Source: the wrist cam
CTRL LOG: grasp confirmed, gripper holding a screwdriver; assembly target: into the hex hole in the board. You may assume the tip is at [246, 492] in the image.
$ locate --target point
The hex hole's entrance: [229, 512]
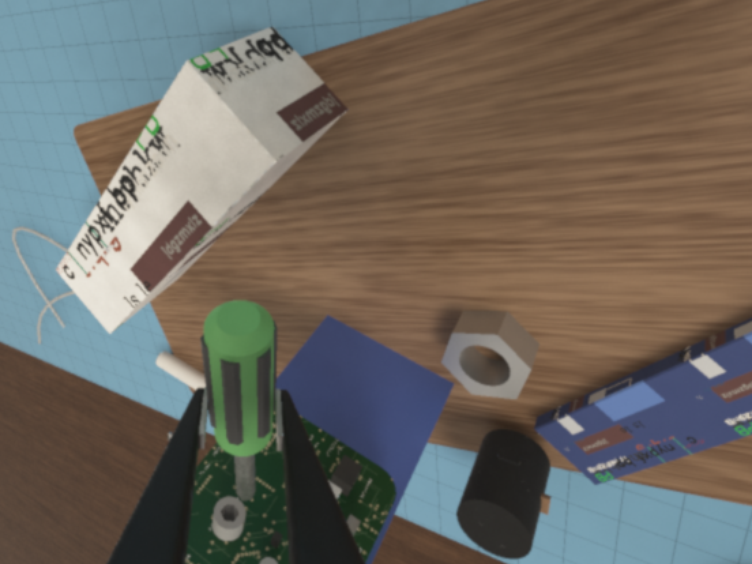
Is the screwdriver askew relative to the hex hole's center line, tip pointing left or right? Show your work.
Tip at [246, 492]
50 mm back along its center line: [242, 401]
If it were straight, that would be at [265, 391]
The difference has a component of 21.6 px left
At about 3.92 px/mm, that's 21.6 / 3.92 = 5.5 mm
Its rear end leans asin(5.5 / 50) = 6° that way, so its tip points right
Answer: right
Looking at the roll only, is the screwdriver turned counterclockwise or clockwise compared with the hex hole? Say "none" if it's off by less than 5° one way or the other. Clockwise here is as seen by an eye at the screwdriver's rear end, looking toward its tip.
counterclockwise
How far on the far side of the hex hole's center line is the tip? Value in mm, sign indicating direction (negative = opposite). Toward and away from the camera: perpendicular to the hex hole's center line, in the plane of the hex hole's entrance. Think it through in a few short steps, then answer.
Tip at [246, 492], hex hole at [229, 512]
Gap along the axis ≈ 19.7 mm
Pushed straight in, it lands at [240, 523]
Its miss has a component of 8.4 px to the near side
Scale that way ≈ 3.12 px/mm
Offset = 8.4 / 3.12 = 2.7 mm
Answer: -2.7
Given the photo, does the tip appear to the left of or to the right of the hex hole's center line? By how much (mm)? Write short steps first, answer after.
Tip at [246, 492], hex hole at [229, 512]
Gap along the axis ≈ 19.7 mm
Pushed straight in, it lands at [240, 523]
Its miss has a component of 12.0 px right
Scale that way ≈ 3.04 px/mm
Offset = 12.0 / 3.04 = 3.9 mm
Answer: right, 3.9 mm
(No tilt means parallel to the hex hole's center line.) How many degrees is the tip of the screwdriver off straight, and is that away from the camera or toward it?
4°, away from the camera
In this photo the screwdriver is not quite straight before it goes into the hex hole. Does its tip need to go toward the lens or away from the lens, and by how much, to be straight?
Toward the lens, 4°
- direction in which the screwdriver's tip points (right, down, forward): [0.01, 0.78, 0.62]
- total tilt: 8°
